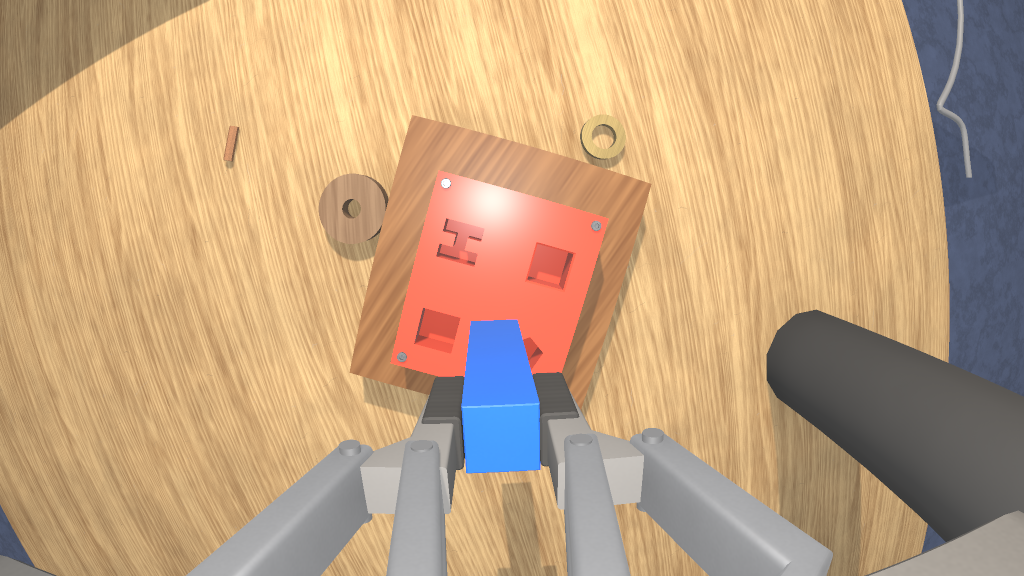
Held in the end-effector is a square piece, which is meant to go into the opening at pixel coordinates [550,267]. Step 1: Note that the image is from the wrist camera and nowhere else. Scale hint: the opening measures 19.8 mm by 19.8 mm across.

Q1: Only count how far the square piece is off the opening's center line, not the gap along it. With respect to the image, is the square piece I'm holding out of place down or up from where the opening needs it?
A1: down
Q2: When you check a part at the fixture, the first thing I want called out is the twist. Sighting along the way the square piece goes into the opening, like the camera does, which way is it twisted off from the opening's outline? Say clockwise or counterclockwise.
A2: counterclockwise
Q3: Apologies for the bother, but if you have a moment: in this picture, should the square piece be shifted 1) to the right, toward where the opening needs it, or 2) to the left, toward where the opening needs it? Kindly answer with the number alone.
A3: 1
